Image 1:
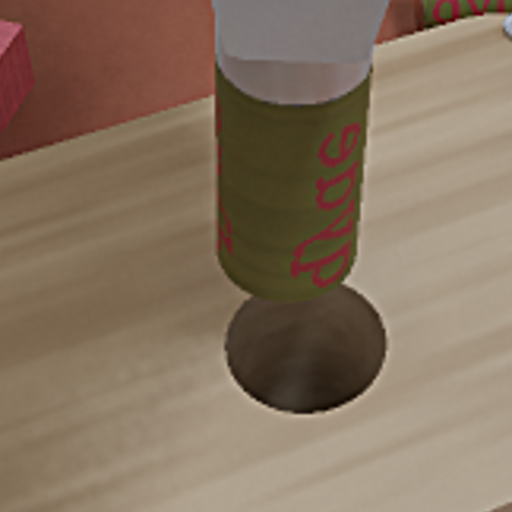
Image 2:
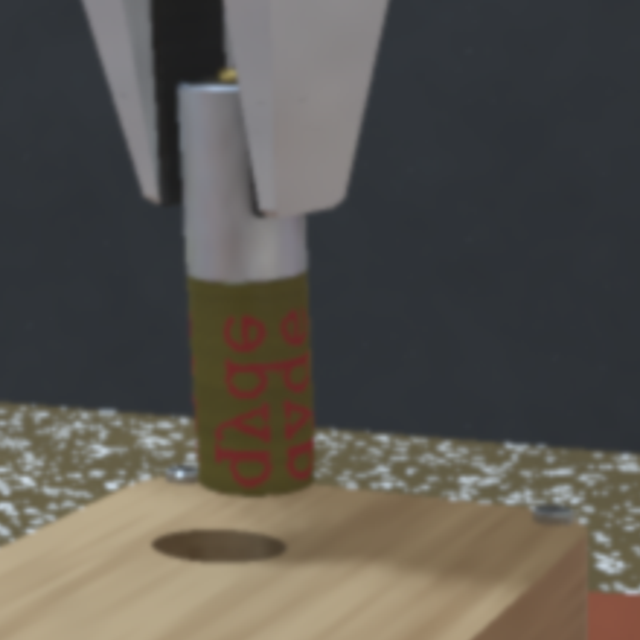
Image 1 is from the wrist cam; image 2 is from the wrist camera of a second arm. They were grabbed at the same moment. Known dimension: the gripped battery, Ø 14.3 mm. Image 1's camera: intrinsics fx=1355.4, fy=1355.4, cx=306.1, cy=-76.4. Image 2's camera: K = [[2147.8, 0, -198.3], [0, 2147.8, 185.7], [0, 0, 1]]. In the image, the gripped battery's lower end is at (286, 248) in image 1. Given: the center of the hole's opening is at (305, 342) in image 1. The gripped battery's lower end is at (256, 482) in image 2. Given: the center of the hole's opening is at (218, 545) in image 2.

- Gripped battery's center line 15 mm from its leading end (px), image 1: (290, 143)
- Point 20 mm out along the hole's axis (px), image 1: (298, 210)
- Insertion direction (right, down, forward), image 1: [0.03, 0.80, 0.60]
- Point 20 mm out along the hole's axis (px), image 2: (217, 388)
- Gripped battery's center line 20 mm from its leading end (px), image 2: (249, 323)
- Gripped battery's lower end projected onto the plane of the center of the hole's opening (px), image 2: (257, 551)
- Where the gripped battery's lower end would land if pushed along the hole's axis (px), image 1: (290, 302)
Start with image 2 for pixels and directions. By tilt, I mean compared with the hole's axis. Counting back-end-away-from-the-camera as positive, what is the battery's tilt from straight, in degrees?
-3.3 degrees
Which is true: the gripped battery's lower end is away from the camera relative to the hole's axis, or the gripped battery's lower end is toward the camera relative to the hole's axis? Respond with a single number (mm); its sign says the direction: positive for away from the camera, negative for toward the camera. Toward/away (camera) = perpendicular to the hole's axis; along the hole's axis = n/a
-2.3
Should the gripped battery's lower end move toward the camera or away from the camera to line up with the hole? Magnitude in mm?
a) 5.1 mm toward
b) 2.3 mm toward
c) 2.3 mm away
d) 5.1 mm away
c
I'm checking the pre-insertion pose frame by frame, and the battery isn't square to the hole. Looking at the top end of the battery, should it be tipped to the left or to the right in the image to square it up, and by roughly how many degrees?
To the right, about 2.2°
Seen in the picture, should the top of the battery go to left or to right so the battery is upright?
right
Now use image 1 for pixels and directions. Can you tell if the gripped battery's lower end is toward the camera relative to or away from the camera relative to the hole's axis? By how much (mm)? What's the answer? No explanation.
5.1 mm away
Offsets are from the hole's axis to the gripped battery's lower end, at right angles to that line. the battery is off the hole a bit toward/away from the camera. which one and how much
away, 5.1 mm
